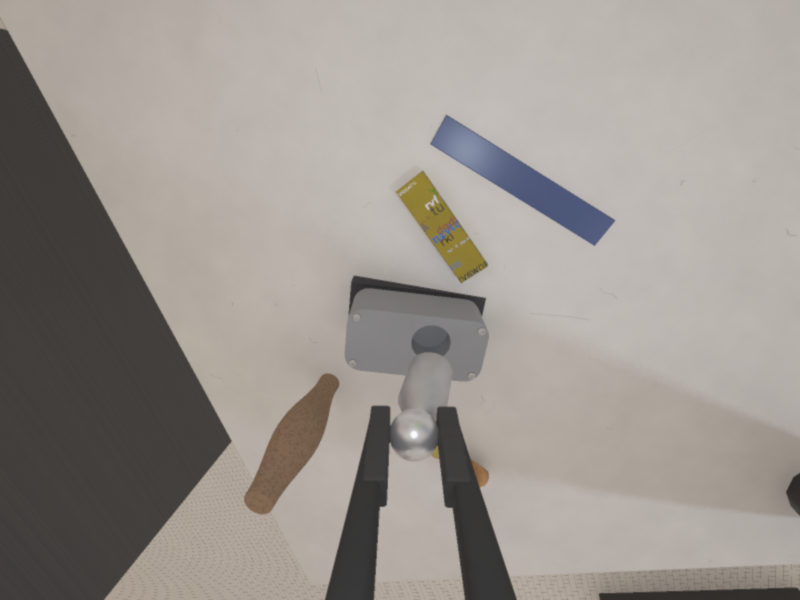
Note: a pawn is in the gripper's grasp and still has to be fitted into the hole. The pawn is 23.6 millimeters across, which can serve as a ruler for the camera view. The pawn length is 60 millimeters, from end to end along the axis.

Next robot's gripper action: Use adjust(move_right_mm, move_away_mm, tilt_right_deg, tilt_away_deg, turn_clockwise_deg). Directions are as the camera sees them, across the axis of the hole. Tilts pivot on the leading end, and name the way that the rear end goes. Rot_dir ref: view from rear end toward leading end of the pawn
adjust(2.2, -1.6, 12, 1, 0)

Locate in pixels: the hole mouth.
(430, 343)

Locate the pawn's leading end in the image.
(430, 370)

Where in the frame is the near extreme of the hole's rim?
(428, 325)

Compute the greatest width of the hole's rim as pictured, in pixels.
39 px

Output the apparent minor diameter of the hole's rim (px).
34 px

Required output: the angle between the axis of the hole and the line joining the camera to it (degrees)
29°

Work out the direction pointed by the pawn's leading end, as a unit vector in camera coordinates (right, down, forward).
[0.22, -0.38, 0.90]

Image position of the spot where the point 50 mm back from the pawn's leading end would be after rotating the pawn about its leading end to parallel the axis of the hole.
(438, 437)

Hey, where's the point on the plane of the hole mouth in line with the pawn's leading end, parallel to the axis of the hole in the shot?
(427, 345)
